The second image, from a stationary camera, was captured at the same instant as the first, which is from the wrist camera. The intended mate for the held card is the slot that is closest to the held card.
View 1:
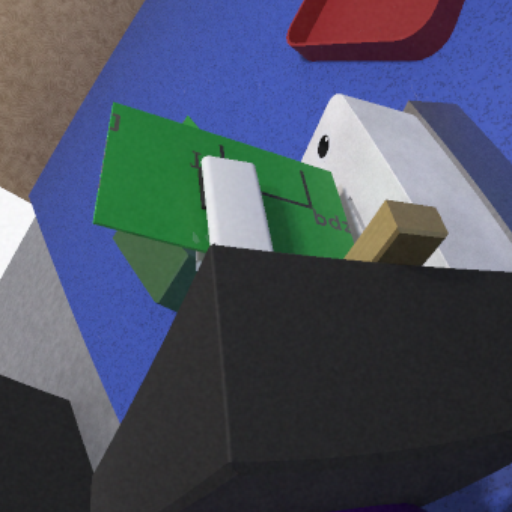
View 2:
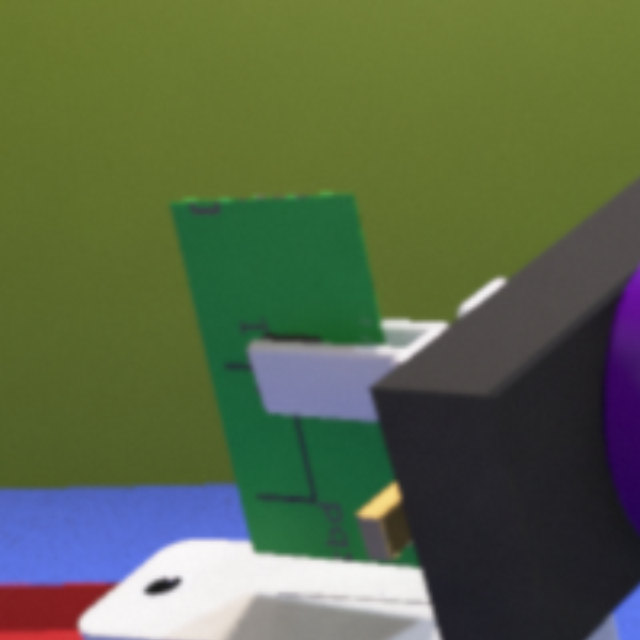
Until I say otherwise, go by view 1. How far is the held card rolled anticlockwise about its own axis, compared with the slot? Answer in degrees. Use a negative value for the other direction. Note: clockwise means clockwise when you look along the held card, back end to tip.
-6
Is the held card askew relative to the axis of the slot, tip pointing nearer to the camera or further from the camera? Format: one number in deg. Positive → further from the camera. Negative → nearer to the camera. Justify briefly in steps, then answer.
Tip at x=347, y=225
50 mm back along its center line: x=217, y=187
If it were straight, that would be at x=211, y=201
The difference has a component of 2.2 px nearer to the camera
At about 0.92 px/mm, that's 2.2 / 0.92 = 2.4 mm
Its back end leans asin(2.4 / 50) = 3° that way, so its tip points further from the camera
=> 3
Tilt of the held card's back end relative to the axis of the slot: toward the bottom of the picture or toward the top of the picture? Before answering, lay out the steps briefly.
Tip at x=347, y=225
50 mm back along its center line: x=217, y=187
If it were straight, that would be at x=211, y=201
The difference has a component of 14.4 px toward the top of the picture
At about 3.24 px/mm, that's 14.4 / 3.24 = 4.4 mm
Its back end leans asin(4.4 / 50) = 5° that way, so its tip points toward the bottom of the picture
=> Up
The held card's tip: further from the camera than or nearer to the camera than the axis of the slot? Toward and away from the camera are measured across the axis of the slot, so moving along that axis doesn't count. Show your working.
View 1: tip at x=347, y=225, slot at x=373, y=248
View 2: tip at x=340, y=561, slot at x=374, y=599
Let g be the gap along the axis, d the offset away from view 1's camera, and s the offset downward in view 1
s ≈ -6.4 mm
In view 1 it looks 10.0 mm out along the axis: 0.82 g + 0.57 d + 0.01 s = 10.0
In view 2 it looks -5.3 mm across the axis (right is positive): -1.0 d + 0.01 s = -5.3
Solving: g = 8.6 mm, d = 5.2 mm
=> Further
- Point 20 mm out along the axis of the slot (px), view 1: x=324, y=240
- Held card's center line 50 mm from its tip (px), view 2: x=293, y=355
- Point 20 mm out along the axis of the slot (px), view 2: x=353, y=522
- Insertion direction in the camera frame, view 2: [0.23, 0.88, 0.41]
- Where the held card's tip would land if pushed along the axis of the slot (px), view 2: x=349, y=594
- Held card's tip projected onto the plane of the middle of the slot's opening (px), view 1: x=367, y=228
